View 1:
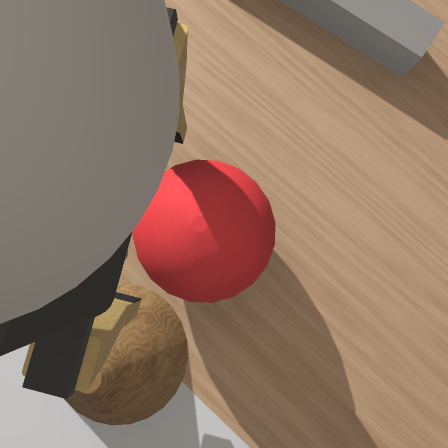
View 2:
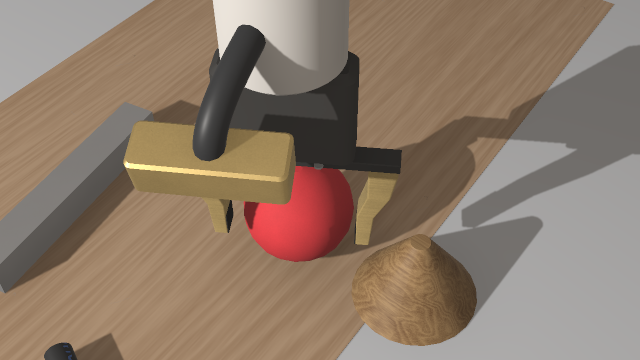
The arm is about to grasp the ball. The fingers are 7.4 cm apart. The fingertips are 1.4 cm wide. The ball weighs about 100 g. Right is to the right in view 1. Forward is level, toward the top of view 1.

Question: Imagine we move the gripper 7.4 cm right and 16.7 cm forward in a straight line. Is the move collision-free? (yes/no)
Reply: no
